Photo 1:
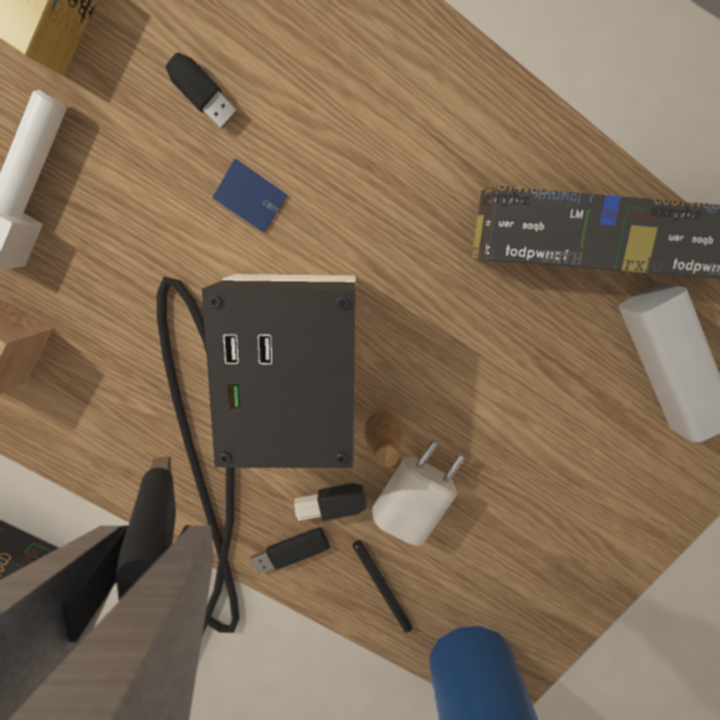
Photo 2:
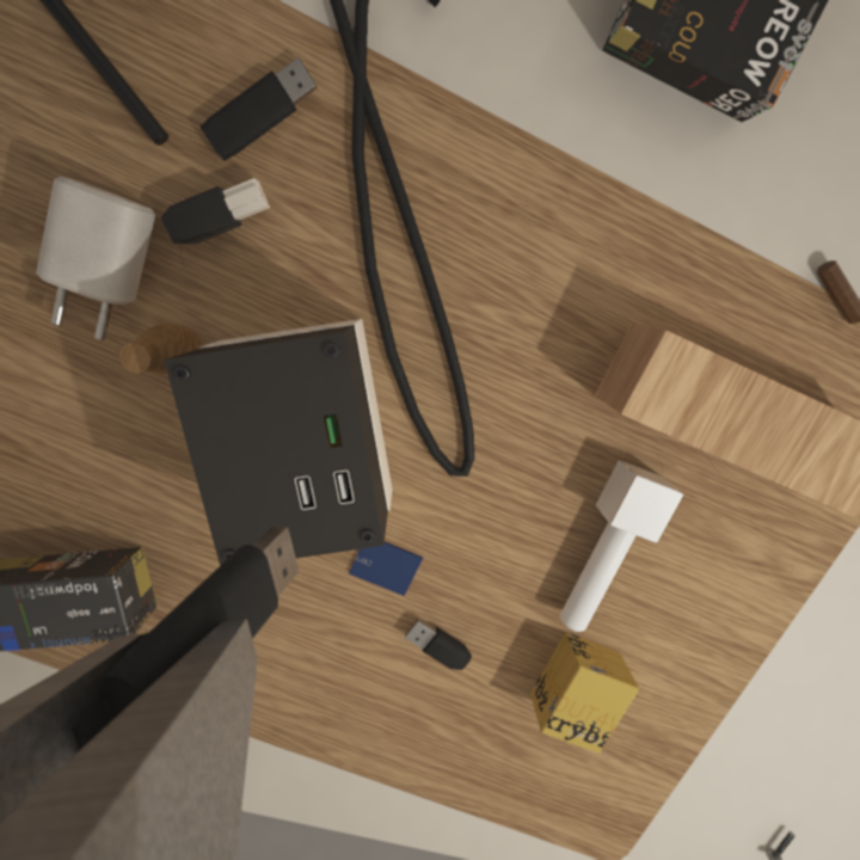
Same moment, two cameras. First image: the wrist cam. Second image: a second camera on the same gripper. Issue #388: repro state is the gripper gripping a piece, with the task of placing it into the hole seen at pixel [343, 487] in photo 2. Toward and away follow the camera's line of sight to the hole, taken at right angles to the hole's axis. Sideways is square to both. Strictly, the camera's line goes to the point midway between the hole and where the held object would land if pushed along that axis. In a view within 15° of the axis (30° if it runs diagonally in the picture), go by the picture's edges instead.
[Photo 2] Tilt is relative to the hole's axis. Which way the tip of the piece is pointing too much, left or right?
It points too much to the right.
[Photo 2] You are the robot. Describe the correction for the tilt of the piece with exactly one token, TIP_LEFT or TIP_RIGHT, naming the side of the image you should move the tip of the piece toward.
TIP_LEFT
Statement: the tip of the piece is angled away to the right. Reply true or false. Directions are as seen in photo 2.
true
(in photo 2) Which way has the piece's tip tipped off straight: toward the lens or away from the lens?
Toward the lens, by 11°.
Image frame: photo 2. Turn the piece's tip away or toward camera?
away
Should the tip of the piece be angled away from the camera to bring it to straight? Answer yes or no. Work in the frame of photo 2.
yes
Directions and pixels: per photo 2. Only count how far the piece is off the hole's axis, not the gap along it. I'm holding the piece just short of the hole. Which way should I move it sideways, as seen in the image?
Right.
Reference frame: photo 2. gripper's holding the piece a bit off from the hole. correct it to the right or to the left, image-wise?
to the right
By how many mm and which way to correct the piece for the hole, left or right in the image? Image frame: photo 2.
8.7 mm right
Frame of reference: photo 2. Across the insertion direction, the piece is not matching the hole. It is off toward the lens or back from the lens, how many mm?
Toward the lens, 13.6 mm.
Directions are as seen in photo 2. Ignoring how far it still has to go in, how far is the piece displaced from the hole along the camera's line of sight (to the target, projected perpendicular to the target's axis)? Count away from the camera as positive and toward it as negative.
-13.6 mm
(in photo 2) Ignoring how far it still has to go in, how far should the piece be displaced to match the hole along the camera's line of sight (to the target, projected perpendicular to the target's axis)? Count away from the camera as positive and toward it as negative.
+13.6 mm
